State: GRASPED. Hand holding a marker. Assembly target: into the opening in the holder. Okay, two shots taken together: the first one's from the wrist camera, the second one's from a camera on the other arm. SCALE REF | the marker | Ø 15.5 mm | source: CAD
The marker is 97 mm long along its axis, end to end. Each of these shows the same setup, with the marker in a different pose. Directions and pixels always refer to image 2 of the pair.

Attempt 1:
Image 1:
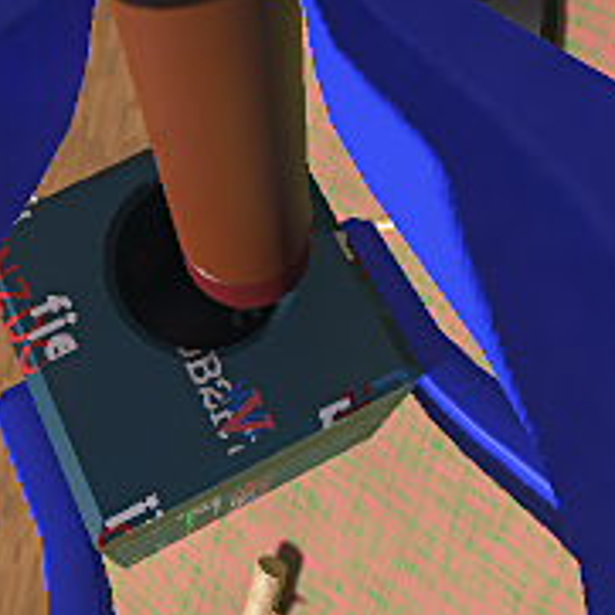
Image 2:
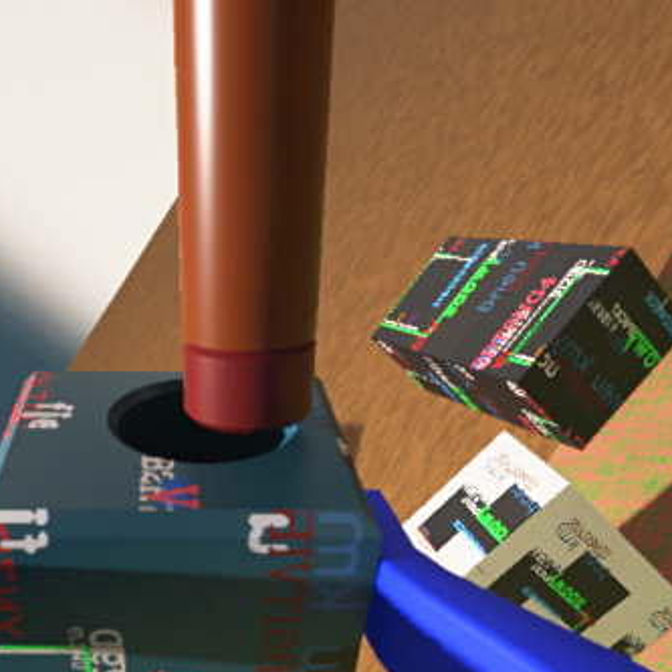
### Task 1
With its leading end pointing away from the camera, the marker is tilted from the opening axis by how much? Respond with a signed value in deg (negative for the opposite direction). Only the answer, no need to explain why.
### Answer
-6

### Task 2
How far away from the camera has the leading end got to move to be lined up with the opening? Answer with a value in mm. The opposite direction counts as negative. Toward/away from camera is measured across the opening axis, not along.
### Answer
+1.2

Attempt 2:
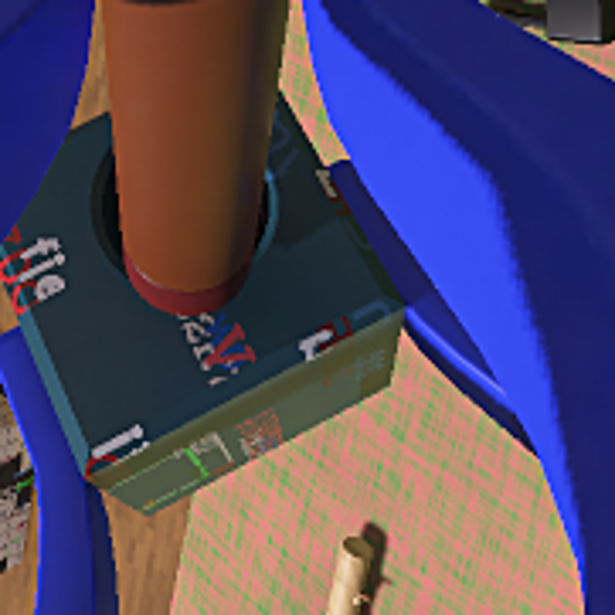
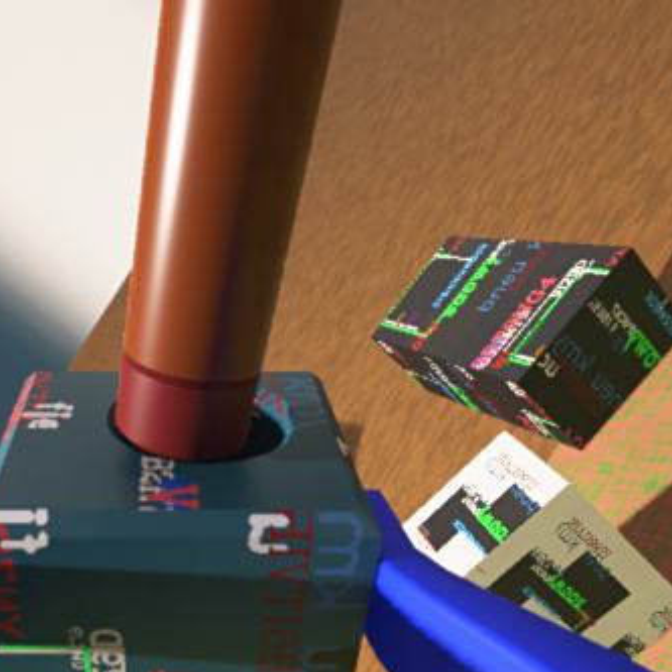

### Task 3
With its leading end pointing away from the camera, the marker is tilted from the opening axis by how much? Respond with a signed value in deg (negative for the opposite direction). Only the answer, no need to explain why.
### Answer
-2

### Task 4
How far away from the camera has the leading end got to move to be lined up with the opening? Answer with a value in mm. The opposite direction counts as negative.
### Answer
+6.8

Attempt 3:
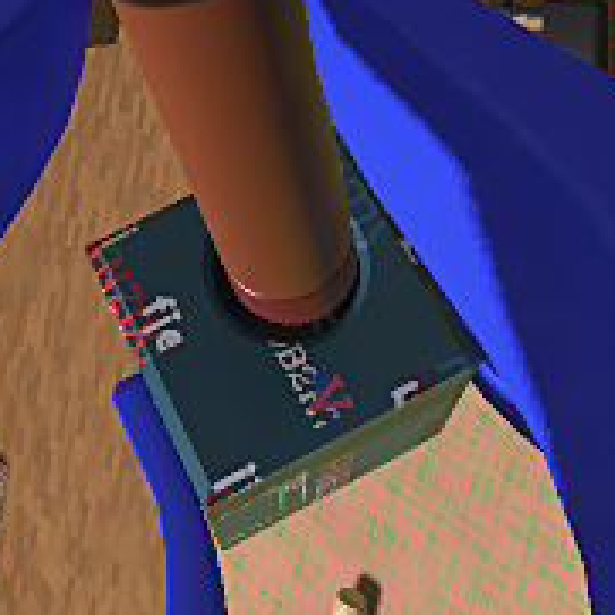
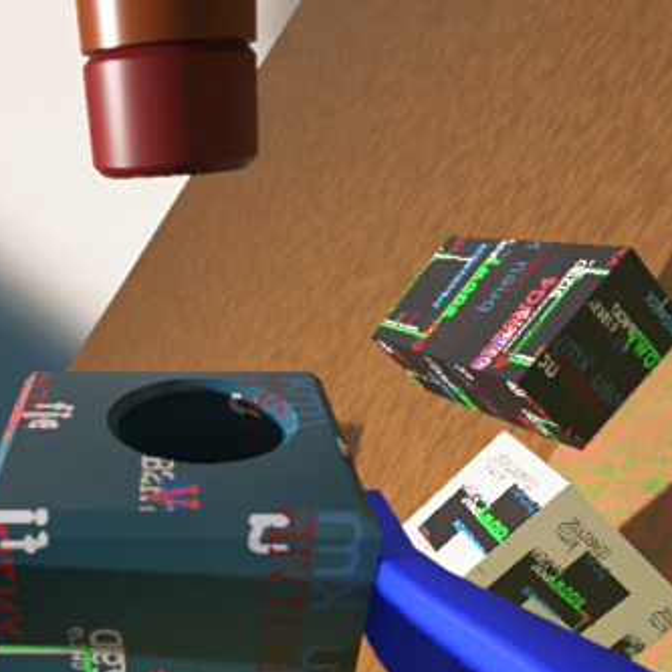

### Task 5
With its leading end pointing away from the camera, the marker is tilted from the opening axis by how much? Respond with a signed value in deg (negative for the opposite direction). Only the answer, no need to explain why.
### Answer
-6

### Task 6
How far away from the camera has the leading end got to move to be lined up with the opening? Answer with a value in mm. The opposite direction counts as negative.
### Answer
+7.9

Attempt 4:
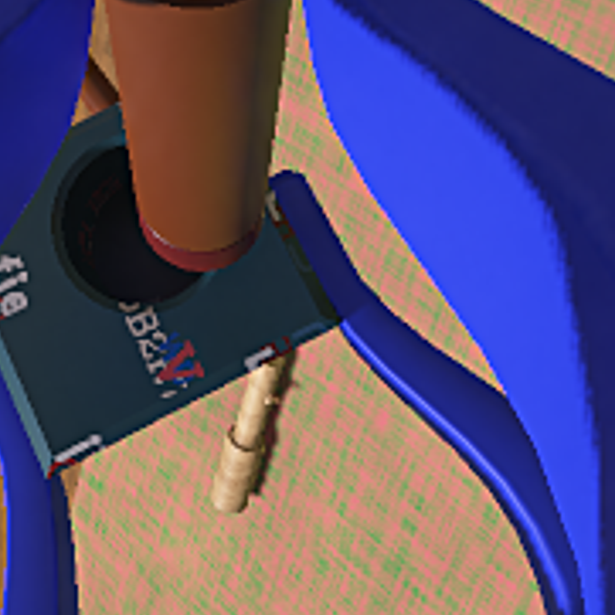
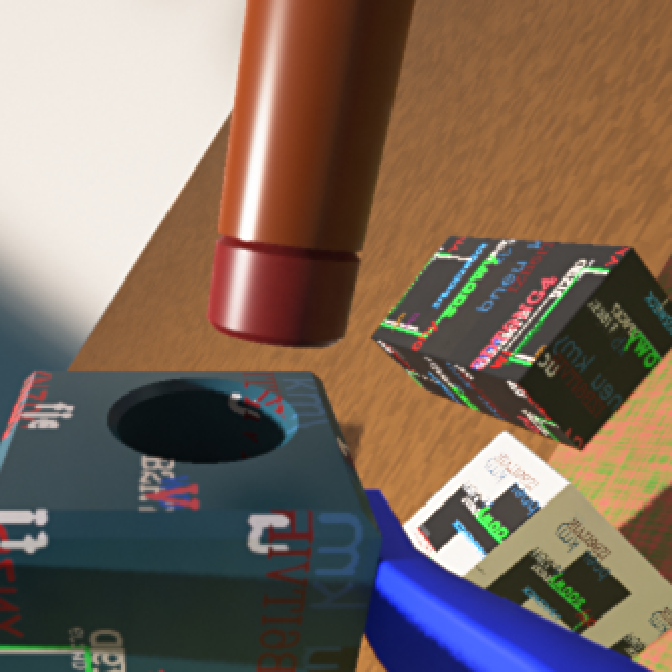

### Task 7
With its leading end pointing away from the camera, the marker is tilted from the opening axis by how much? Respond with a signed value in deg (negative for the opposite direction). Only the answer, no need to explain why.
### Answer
-10

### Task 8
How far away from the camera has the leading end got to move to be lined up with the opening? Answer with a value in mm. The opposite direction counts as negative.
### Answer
+3.0

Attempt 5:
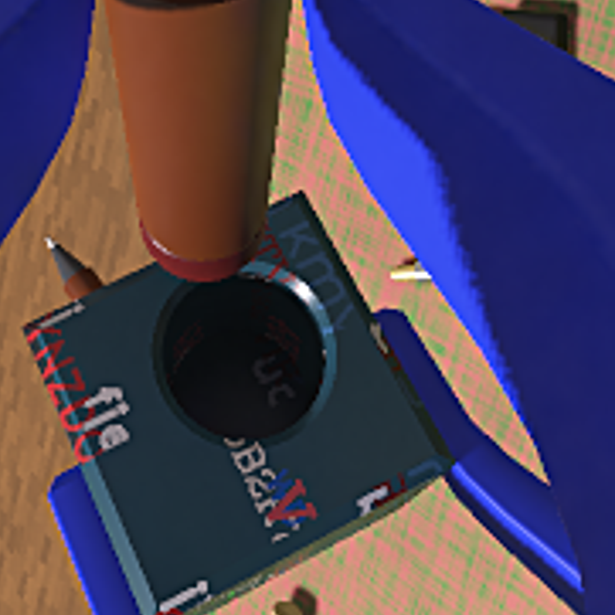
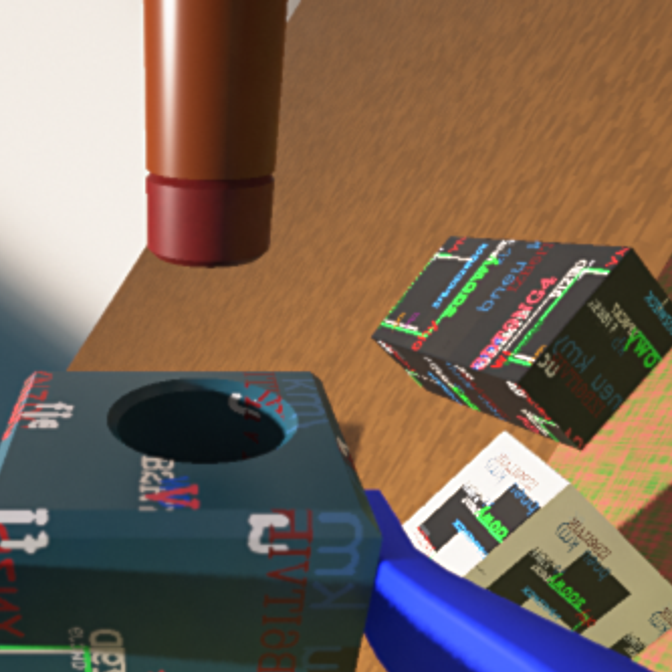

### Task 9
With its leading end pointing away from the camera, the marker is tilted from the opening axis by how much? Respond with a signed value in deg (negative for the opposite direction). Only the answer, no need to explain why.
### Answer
-1

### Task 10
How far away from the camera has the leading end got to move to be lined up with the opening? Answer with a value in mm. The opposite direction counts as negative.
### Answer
-13.2
